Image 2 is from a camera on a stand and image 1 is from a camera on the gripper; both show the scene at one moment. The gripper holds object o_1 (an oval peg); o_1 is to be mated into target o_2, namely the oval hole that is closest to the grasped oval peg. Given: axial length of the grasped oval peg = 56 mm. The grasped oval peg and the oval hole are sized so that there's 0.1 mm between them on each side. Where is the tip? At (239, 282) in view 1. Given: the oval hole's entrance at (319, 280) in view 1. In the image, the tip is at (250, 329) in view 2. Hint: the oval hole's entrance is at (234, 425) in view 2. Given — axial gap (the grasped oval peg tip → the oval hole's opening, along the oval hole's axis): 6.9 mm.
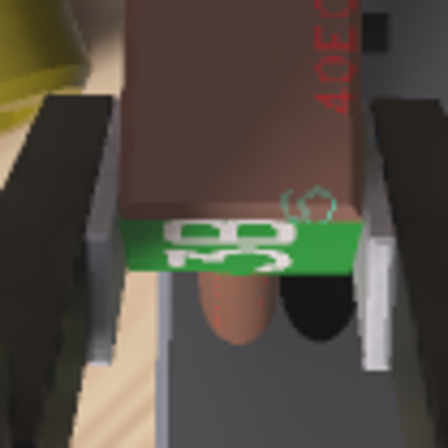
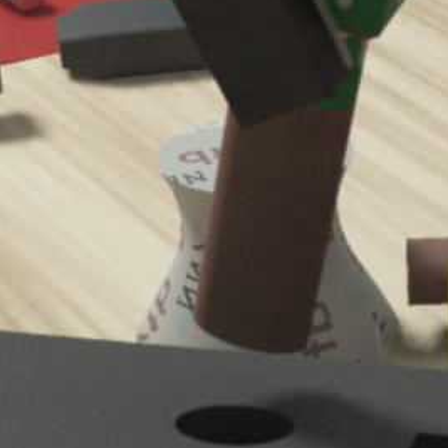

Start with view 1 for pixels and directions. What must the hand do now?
Swing the oval peg's rear end 13° down in the image, pivoting on its tip. Move the oval peg 0.83 cm right. Then guide it straight in.
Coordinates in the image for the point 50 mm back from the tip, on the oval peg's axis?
(241, 127)
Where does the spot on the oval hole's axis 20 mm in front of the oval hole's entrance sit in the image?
(326, 279)
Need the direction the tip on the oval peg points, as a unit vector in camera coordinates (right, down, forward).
[0.02, 0.31, 0.95]
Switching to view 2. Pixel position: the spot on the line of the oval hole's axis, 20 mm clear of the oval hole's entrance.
(220, 250)
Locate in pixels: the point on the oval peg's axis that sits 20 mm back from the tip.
(281, 161)
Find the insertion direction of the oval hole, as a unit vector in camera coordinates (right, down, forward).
[0.03, 0.86, 0.51]
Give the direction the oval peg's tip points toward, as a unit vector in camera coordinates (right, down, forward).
[-0.20, 0.81, 0.55]
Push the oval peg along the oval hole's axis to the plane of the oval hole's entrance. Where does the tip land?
(254, 386)
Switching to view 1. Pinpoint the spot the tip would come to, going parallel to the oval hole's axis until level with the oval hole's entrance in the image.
(240, 282)
